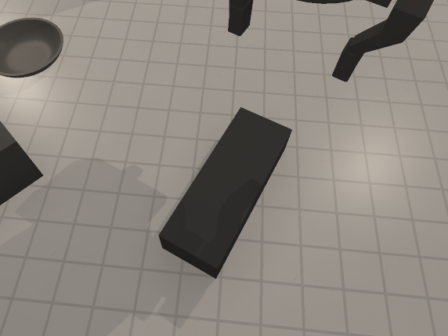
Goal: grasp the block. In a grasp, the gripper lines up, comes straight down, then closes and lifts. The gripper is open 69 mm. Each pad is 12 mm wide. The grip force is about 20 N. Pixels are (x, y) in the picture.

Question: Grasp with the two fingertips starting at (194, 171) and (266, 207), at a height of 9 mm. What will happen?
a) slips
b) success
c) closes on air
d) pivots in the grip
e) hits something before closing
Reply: b
